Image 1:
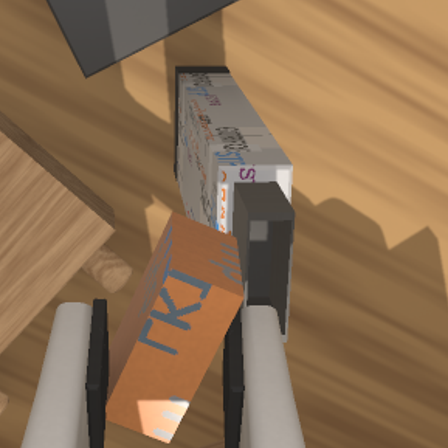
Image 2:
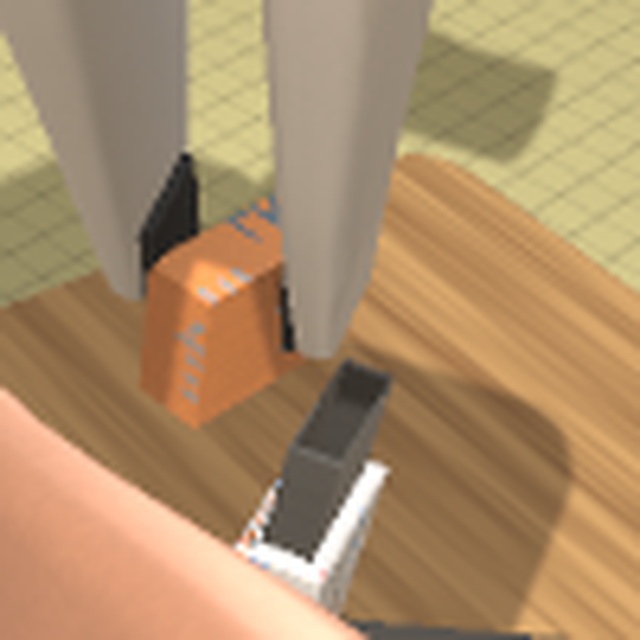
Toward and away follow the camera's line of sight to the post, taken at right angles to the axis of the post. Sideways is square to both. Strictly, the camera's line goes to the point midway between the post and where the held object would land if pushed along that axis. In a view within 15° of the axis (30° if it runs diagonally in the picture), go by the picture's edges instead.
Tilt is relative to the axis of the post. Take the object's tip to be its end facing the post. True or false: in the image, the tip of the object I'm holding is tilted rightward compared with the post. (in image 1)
True
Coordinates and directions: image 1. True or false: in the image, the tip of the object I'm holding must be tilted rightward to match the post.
False
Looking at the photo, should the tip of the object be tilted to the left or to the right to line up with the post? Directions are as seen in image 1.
To the left.
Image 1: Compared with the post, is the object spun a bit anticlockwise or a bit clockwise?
clockwise
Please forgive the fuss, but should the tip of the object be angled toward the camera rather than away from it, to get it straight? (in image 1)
No
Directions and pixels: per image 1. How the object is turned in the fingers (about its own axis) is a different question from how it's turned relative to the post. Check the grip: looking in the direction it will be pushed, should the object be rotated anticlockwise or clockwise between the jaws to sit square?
It should be rotated anticlockwise between the jaws.
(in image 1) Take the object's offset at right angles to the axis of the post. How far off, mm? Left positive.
14 mm
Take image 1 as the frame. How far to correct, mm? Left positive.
-14 mm
